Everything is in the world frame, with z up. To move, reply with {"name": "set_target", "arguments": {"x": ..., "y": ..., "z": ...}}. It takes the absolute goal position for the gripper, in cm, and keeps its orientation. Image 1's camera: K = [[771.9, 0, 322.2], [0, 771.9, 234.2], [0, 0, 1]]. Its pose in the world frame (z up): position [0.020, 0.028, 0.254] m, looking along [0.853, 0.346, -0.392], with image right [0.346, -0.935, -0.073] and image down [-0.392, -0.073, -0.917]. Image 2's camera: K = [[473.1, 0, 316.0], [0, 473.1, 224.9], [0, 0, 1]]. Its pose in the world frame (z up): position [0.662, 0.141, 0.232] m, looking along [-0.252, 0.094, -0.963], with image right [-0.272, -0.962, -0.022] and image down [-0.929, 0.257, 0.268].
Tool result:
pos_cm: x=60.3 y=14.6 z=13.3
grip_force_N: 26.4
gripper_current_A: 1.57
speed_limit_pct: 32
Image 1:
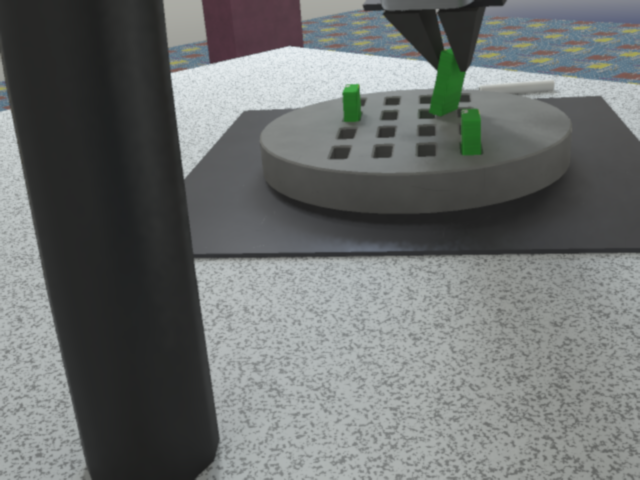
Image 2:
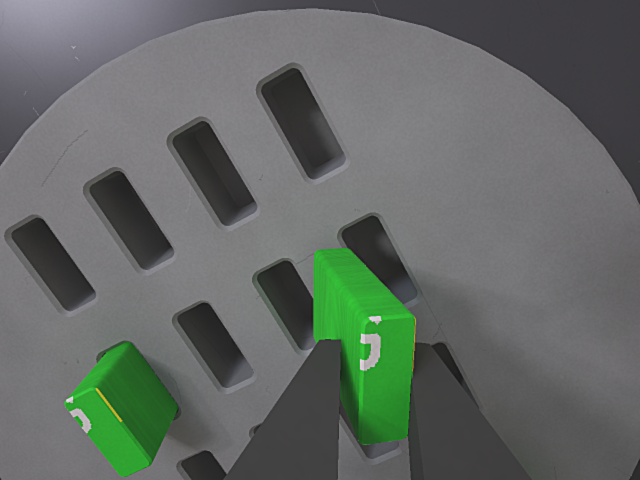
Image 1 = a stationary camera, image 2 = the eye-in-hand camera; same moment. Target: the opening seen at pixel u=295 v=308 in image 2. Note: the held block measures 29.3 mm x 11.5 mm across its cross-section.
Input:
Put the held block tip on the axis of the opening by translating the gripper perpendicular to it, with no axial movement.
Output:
{"name": "set_target", "arguments": {"x": 60.1, "y": 15.8, "z": 13.3}}
